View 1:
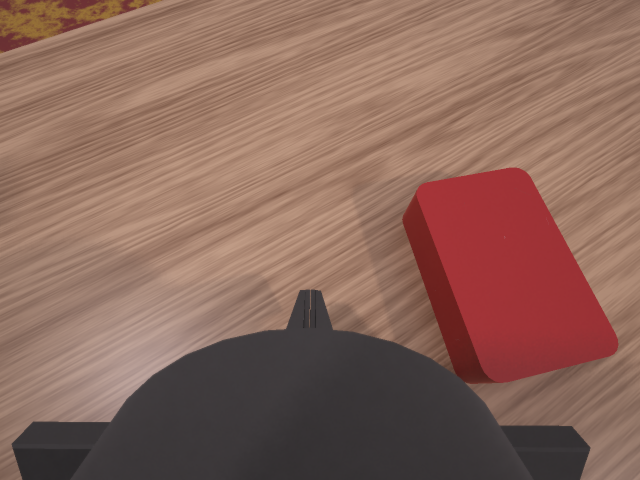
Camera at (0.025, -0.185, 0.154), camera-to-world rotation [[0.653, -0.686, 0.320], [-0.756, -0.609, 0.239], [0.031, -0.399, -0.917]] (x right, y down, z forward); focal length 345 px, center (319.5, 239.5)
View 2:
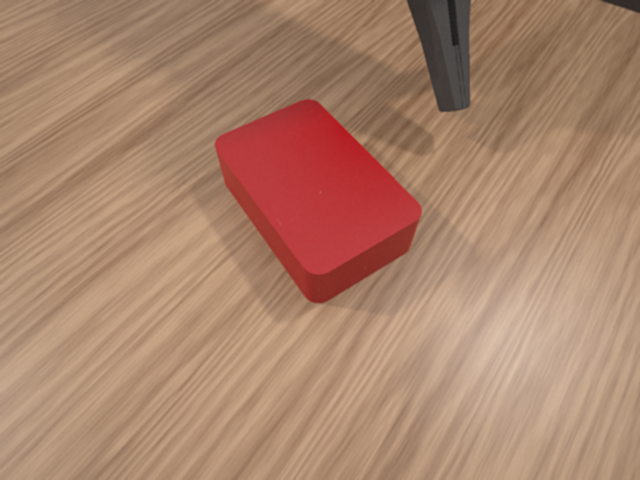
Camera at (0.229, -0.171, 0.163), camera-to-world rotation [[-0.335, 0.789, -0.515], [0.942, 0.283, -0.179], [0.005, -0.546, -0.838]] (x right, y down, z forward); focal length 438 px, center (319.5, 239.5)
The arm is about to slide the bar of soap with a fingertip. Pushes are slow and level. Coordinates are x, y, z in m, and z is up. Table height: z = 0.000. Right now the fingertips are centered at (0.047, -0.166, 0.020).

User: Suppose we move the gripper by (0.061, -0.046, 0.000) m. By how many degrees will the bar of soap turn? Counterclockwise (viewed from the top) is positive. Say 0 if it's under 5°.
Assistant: 0

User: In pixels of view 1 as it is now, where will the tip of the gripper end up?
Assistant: (490, 270)

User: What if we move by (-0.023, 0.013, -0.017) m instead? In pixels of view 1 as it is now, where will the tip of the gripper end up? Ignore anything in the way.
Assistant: (249, 336)

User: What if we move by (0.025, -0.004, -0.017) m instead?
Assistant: (353, 279)

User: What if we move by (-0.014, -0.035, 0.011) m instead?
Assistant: (362, 403)
